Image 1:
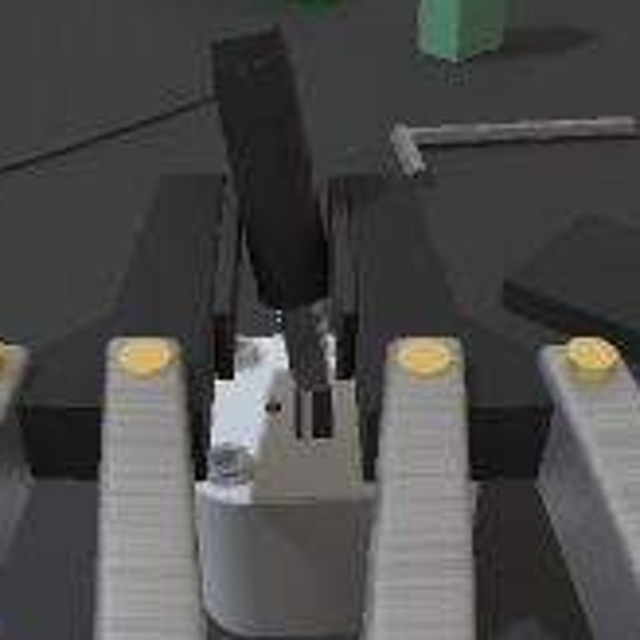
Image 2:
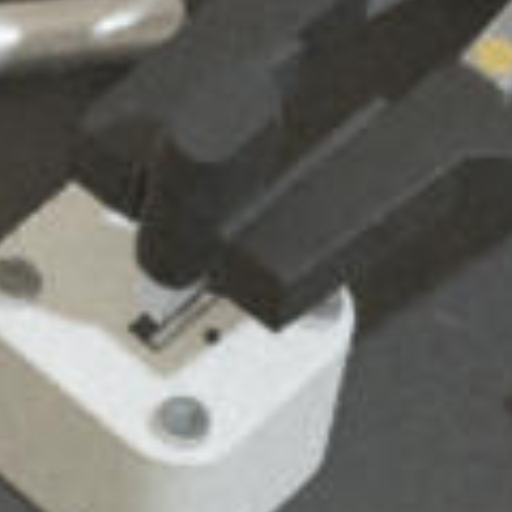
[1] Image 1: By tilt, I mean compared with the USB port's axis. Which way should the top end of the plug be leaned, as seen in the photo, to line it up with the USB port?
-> Right

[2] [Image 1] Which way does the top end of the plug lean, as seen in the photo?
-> Left

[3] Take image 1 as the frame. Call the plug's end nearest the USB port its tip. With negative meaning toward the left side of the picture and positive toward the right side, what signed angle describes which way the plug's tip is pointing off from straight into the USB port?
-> +8°

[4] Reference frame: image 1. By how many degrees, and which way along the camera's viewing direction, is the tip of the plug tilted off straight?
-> 9° toward the camera

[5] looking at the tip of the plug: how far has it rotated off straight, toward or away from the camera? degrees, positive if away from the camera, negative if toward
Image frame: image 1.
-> -9°

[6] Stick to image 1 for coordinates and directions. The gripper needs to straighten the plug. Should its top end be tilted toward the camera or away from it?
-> toward
